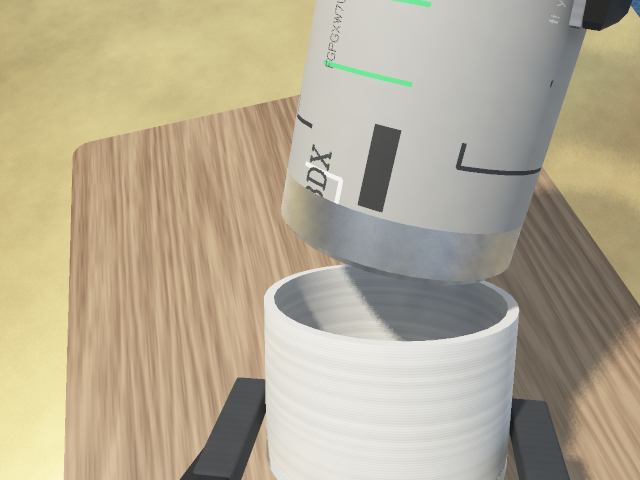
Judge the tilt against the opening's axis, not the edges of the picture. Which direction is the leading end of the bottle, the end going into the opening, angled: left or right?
left
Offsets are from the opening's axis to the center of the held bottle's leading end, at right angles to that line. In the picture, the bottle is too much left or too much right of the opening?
Too much right
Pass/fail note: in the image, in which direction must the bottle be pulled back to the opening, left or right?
Left
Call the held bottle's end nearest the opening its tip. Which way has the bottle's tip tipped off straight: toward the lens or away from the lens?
Away from the lens, by 7°.
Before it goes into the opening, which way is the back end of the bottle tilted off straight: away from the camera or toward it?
The back end is tilted 7° toward the camera.
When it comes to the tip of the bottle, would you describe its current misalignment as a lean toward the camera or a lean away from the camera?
Away
